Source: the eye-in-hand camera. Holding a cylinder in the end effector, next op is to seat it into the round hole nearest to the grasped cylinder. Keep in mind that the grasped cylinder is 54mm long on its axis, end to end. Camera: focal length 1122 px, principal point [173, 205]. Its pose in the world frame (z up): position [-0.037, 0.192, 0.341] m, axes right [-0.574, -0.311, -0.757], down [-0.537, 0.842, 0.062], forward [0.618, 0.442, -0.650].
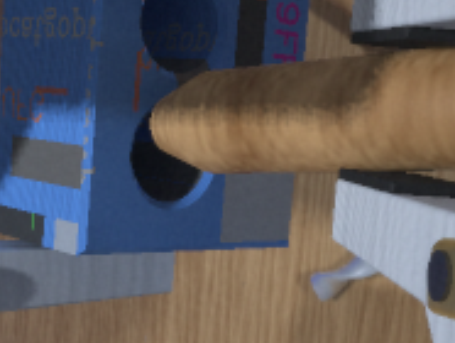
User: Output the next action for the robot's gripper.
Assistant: Swing the cylinder's rear end 7 deg down in the image and 5 deg toward the camera, pivoting on its tip. Move the cylinder 4.2 mm down in the image and 3.2 mm away from the camera. Then slide it straight in.

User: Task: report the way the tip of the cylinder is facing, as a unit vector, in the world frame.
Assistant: [0.85, 0.52, 0.07]

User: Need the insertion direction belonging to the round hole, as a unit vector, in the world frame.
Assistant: [0.90, 0.43, -0.03]

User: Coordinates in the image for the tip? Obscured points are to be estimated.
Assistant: [171, 124]

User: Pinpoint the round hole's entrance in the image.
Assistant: [175, 154]

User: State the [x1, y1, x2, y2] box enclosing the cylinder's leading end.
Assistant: [150, 96, 191, 153]

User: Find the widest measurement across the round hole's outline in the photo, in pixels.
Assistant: 99 px

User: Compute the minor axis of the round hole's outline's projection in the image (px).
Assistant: 76 px

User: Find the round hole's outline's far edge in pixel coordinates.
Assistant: [212, 158]

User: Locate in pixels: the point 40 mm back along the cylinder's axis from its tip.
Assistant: [407, 111]

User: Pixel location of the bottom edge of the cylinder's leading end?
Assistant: [170, 153]

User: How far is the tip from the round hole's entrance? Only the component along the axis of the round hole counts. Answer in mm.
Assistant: 2.2 mm

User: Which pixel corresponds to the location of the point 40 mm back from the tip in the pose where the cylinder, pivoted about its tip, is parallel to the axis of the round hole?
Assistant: [385, 148]
